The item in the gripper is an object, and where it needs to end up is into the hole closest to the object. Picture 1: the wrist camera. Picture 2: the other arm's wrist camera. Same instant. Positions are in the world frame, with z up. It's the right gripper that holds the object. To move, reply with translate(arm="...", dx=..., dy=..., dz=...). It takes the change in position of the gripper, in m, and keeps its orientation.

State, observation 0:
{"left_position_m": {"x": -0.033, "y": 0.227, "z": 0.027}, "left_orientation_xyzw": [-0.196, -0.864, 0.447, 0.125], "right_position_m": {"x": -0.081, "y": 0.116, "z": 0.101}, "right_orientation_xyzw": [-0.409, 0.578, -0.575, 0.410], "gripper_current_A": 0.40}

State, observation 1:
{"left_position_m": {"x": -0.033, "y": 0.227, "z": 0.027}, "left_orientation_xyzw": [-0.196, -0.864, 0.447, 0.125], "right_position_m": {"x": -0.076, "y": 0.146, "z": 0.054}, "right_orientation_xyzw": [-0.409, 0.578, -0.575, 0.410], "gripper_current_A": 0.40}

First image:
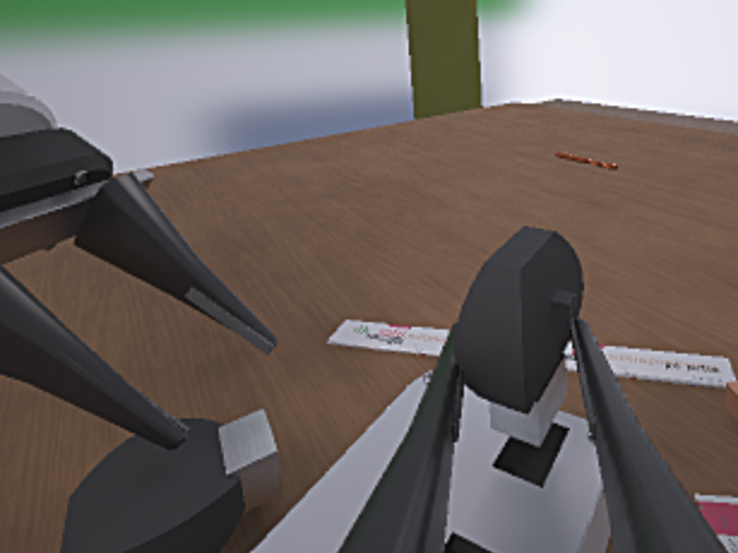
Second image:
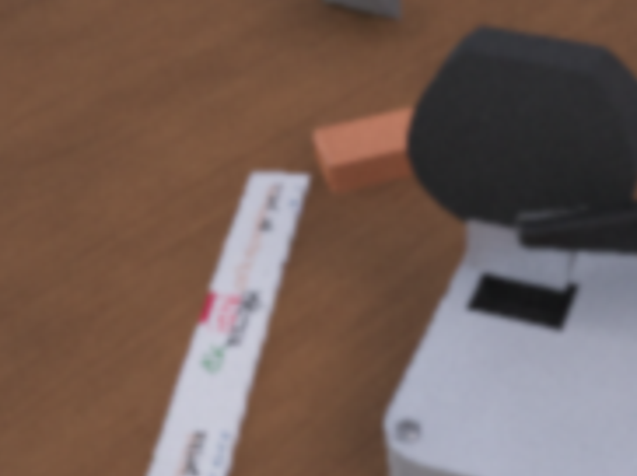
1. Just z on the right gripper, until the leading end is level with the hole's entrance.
translate(arm="right", dx=0.000, dy=0.000, dz=-0.011)
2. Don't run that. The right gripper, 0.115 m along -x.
translate(arm="right", dx=-0.115, dy=0.000, dz=0.000)
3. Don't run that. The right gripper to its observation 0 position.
translate(arm="right", dx=-0.005, dy=-0.030, dz=0.047)
